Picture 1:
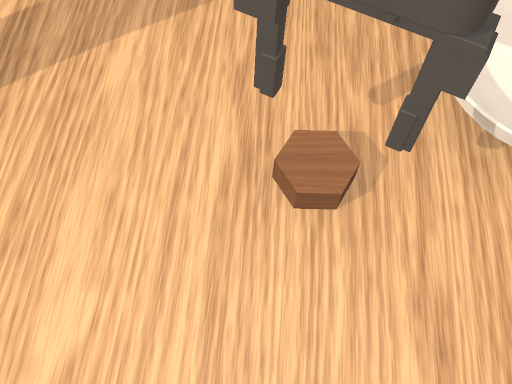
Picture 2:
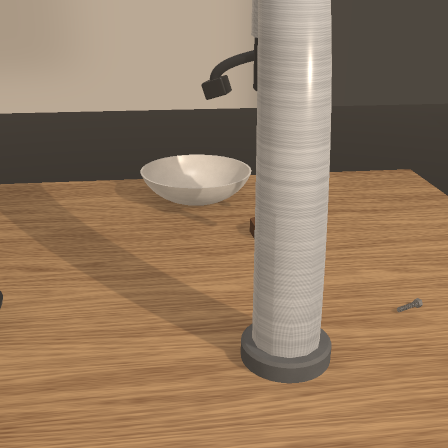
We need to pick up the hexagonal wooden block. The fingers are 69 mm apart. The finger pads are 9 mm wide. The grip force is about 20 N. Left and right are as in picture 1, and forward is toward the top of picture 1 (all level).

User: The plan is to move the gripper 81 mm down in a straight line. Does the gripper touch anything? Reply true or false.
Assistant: true
